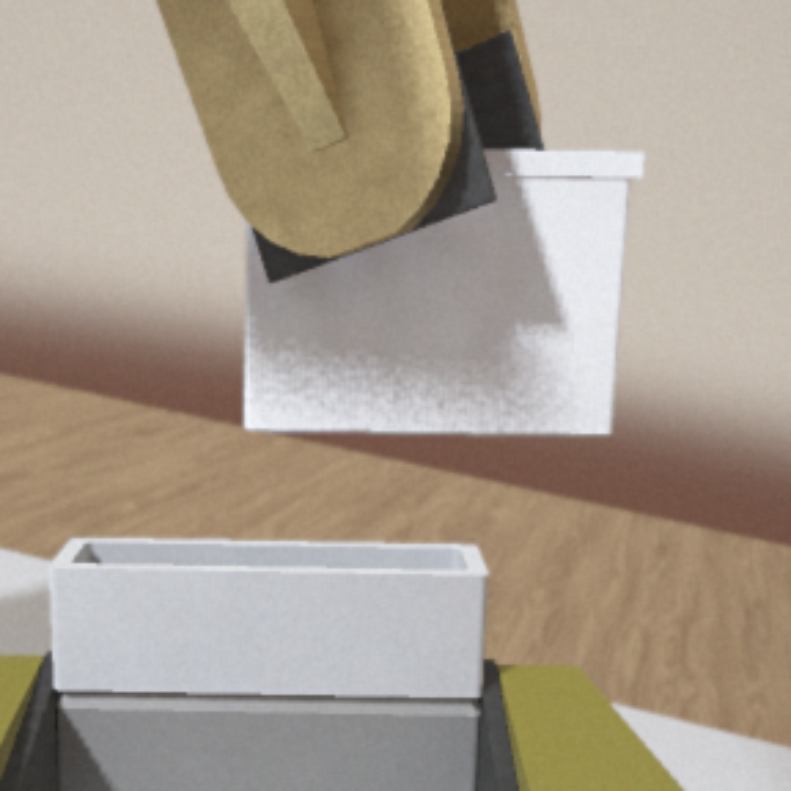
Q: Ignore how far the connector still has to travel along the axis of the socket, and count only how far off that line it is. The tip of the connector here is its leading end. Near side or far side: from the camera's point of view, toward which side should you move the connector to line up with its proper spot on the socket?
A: Near side
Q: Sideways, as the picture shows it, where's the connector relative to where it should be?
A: Too far right
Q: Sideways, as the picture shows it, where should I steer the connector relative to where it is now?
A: Further left
